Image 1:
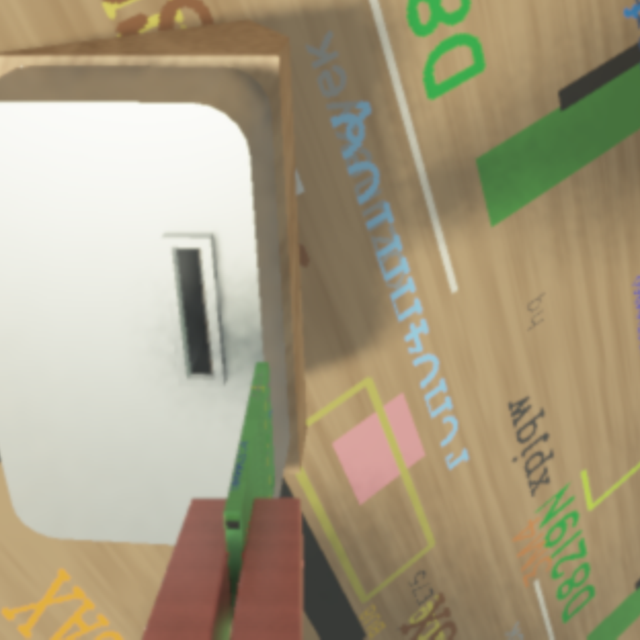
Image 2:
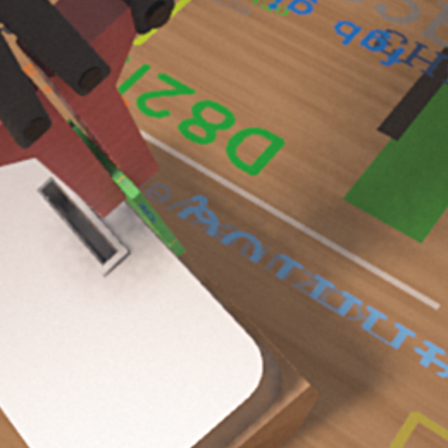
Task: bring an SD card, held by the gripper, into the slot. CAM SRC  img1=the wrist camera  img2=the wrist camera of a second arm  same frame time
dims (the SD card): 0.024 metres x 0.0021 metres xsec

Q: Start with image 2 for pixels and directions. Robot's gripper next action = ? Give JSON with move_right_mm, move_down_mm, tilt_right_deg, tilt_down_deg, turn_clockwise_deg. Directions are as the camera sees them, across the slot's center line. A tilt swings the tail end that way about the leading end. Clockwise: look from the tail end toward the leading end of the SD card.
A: {"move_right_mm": -19.8, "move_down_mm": -4.9, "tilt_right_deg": 0, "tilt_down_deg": 5, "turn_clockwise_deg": 0}
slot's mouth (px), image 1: (193, 316)
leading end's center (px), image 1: (266, 422)
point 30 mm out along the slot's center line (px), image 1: (135, 448)
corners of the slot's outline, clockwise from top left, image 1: (174, 250), (197, 250), (211, 377), (189, 376)
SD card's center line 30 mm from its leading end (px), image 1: (240, 575)
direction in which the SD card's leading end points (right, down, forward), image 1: [0.02, -0.30, 0.95]
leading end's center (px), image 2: (148, 218)
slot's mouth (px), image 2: (76, 219)
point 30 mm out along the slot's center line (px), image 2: (25, 179)
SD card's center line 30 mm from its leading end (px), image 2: (103, 160)
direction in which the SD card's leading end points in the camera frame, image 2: [0.44, 0.36, 0.82]
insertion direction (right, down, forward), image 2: [0.45, 0.27, 0.85]
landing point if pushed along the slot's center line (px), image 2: (158, 227)
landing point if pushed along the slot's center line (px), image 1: (272, 392)
